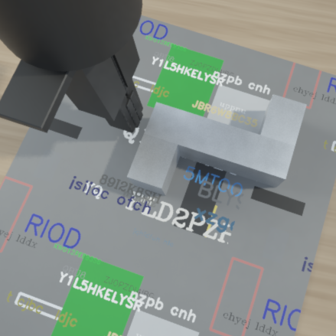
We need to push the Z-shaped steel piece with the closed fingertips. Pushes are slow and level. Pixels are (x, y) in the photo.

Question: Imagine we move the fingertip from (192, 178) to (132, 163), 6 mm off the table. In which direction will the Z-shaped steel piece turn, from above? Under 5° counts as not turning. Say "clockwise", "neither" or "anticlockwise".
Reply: clockwise
